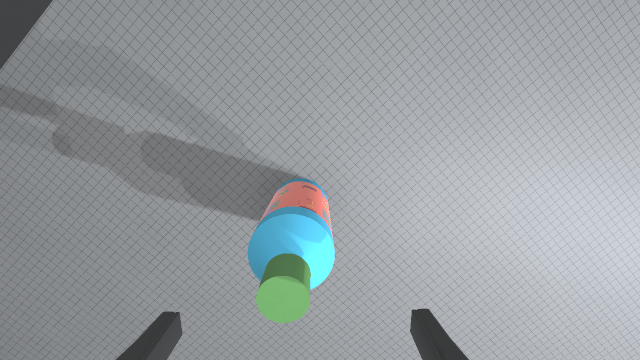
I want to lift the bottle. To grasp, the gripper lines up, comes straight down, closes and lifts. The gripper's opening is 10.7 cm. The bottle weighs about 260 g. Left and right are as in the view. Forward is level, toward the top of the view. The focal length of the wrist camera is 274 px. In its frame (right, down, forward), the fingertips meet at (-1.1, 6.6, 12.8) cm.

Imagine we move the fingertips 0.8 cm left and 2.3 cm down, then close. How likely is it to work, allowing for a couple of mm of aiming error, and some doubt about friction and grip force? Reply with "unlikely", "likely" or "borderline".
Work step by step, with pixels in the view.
Open fingertips: (187, 292) and (382, 290)
Their height above the table: 15.1 cm
Way in: clear.
The fingers overlap it by 0.8 cm from their tips.
Width at the pads: 2.7 cm
Once gripped, the pads press on it head-on.
Weight: about 260 g
Center of mass: (296, 229), 0.1 cm horizontally from the middle of where it's gripped
The pads can hold that.
Answer: likely
